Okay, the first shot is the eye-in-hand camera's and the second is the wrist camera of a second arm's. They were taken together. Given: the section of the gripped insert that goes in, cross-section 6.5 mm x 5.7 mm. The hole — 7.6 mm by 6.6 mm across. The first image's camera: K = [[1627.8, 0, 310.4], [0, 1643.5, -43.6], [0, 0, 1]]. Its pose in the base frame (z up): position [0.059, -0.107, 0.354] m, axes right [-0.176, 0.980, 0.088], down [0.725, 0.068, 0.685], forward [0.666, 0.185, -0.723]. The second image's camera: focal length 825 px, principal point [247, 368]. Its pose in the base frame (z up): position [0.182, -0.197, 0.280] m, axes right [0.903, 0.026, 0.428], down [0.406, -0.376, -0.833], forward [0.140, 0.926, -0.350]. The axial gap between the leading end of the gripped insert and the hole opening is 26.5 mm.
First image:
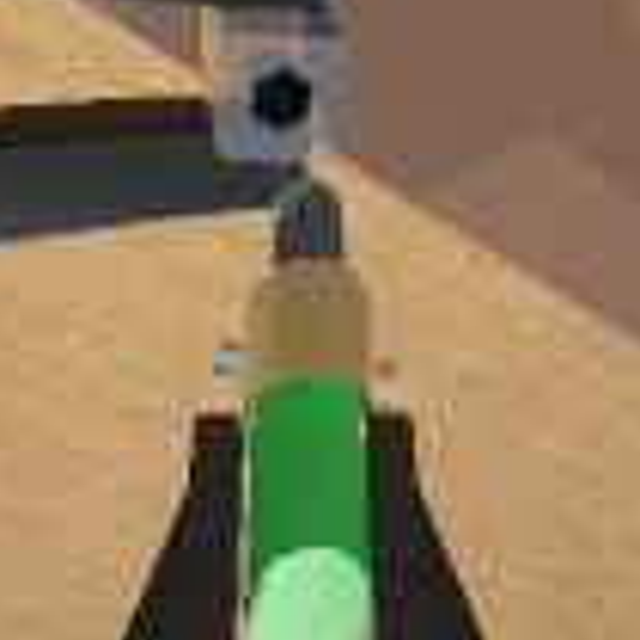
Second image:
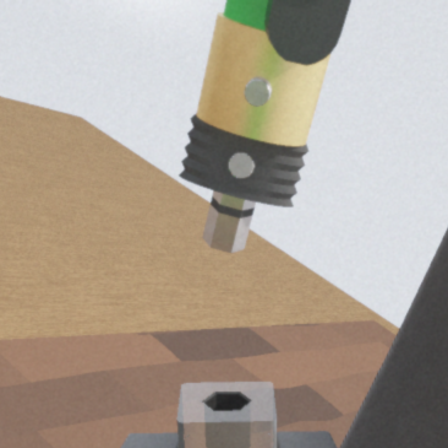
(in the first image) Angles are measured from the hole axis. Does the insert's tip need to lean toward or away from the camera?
It needs to lean away from the camera.
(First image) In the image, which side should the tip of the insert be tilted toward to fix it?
Left
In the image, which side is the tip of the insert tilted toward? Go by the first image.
Right
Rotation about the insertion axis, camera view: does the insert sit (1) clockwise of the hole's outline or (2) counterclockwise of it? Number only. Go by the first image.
1
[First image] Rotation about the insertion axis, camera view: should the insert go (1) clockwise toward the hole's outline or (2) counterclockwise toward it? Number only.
2
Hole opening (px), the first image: [282, 99]
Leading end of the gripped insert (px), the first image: [305, 198]
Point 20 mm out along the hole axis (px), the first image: [302, 171]
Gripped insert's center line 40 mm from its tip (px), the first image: [306, 517]
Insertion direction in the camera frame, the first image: [-0.12, -0.29, 0.95]
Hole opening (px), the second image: [227, 401]
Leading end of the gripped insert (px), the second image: [223, 244]
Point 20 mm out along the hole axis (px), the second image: [224, 284]
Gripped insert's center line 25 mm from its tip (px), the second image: [264, 76]
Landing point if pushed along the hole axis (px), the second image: [227, 402]
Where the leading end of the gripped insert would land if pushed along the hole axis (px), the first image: [278, 99]
